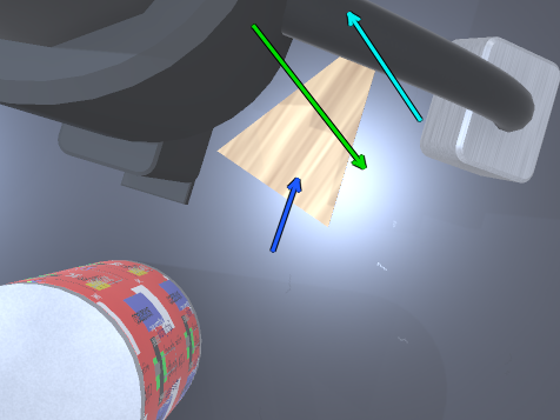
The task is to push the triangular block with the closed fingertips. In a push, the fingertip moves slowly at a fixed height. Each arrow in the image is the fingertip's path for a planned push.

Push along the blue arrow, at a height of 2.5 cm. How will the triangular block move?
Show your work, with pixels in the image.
The push goes from [273, 250] to [297, 180].
In the image, it goes mostly up.
The center of mass is at [313, 135].
The push's line passes through the center of mass.
Pushing up, through the center of mass, slides it with almost no turn.
Answer: It slides along with almost no turn.
